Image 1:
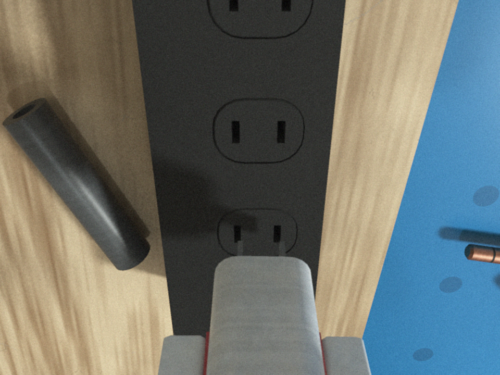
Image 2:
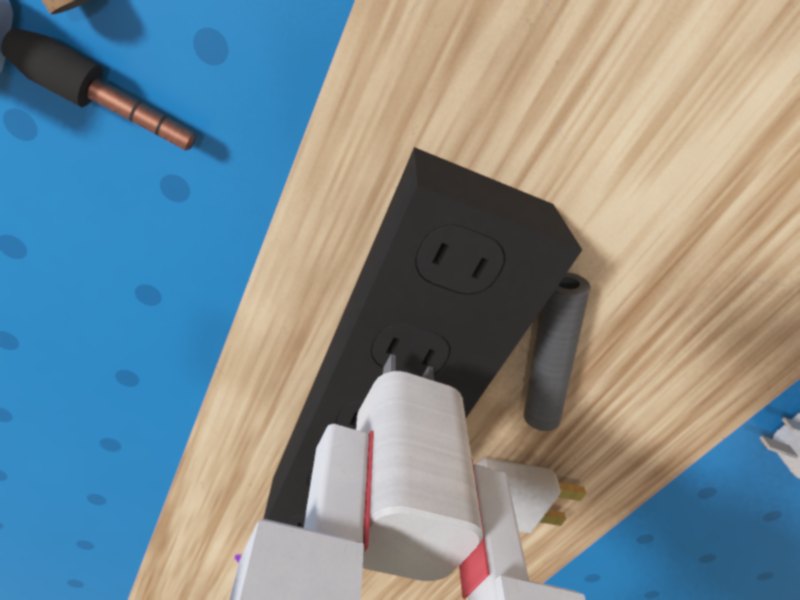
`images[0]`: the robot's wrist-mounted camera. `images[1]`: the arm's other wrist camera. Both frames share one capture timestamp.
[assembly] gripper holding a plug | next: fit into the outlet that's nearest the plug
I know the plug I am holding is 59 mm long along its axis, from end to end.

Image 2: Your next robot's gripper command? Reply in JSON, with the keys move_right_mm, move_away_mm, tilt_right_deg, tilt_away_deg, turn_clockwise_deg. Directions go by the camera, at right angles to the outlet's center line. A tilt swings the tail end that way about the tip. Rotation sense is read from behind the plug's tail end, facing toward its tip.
{"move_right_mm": 1.0, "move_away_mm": 0.0, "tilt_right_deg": 0, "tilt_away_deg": -1, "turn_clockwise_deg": -1}
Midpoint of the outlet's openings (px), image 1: x=257, y=234
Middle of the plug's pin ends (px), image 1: x=260, y=248
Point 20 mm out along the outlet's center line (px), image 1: x=258, y=278
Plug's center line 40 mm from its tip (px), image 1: x=263, y=356
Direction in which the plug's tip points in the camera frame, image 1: [0.00, -0.56, 0.83]
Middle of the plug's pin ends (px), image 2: x=408, y=366
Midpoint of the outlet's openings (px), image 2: x=410, y=351
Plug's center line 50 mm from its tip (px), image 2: x=413, y=511
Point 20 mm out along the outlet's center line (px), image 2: x=412, y=395
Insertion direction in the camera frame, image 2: [-0.01, -0.56, 0.83]
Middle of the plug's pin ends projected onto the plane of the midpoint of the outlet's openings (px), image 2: x=407, y=351
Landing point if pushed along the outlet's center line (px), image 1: x=260, y=233
